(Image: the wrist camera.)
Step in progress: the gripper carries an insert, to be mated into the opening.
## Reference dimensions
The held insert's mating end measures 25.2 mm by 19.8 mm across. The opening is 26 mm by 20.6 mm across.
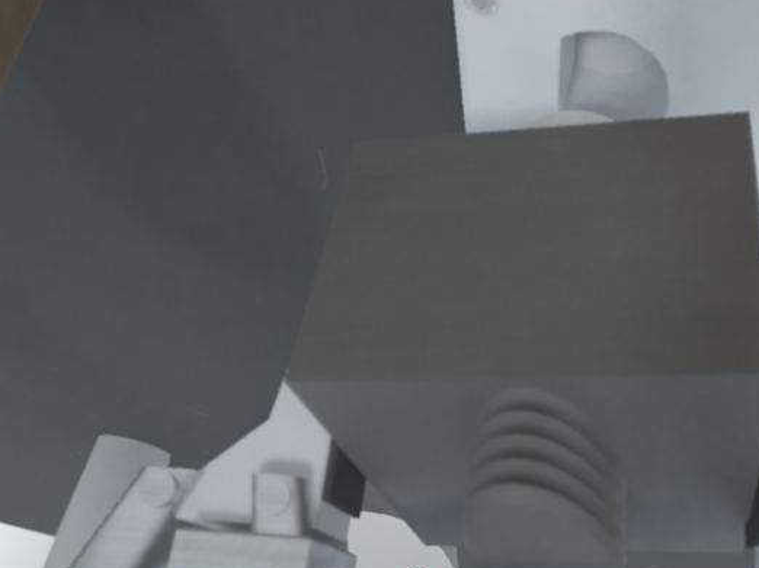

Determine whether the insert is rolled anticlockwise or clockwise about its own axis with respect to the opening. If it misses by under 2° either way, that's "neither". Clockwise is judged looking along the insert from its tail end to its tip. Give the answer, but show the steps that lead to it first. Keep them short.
Across its tip, its midline runs from (526, 165) to (626, 158)
Matched to the opening, that would run from (525, 159) to (625, 164)
So it's rolled about 9° anticlockwise
Answer: Anticlockwise

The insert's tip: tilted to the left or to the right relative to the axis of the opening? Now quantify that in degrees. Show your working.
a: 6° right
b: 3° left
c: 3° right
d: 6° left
Tip at (575, 161)
50 mm back along its center line: (560, 393)
If it were straight, that would be at (527, 389)
The difference has a component of 32.5 px to the right
At about 6.59 px/mm, that's 32.5 / 6.59 = 4.9 mm
Its tail end leans asin(4.9 / 50) = 6° that way, so its tip points to the left
Answer: d

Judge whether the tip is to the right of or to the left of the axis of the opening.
Left

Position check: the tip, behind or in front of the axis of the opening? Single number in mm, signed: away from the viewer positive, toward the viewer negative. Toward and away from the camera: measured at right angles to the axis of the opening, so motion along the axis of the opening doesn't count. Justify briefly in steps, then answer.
Tip at (575, 161), opening at (598, 94)
Gap along the axis ≈ 11.4 mm
Pushed straight in, it lands at (584, 121)
Its miss has a component of 28.7 px away from the viewer
Scale that way ≈ 4.24 px/mm
Offset = 28.7 / 4.24 = 6.8 mm
Answer: 6.8

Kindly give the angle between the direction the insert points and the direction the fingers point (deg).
12°

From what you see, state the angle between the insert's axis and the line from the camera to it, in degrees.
43°

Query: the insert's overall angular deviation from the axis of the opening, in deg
6°
